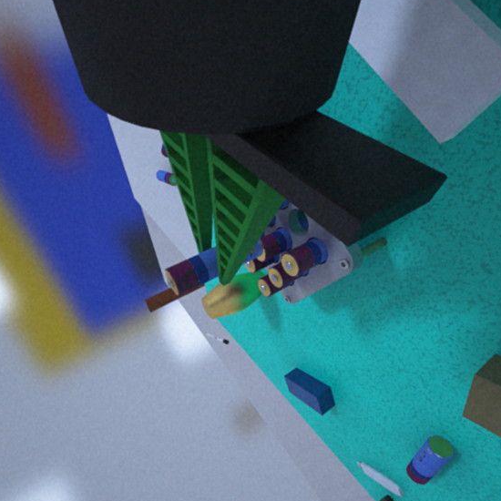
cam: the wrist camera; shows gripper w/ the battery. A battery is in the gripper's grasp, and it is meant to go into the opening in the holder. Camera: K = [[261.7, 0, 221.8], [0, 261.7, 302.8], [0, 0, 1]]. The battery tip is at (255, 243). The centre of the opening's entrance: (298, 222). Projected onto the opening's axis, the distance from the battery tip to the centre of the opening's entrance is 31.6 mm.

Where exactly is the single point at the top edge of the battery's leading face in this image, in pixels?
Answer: (250, 230)
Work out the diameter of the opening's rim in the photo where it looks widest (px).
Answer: 29
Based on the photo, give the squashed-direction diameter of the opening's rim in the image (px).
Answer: 19
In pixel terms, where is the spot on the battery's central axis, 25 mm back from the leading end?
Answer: (216, 261)
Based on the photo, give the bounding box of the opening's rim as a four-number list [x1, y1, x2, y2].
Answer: [288, 208, 308, 236]
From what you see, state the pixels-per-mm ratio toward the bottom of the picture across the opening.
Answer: 1.8
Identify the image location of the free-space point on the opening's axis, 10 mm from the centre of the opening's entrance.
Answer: (284, 229)
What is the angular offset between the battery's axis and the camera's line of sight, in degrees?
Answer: 60
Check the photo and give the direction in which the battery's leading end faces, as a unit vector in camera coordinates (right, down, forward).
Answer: [0.84, -0.45, 0.31]
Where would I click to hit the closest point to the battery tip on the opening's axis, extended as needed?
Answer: (254, 243)
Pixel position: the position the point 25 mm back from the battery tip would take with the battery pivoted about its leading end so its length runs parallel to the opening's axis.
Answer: (216, 261)
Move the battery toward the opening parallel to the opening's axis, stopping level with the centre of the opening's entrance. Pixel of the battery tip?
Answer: (299, 222)
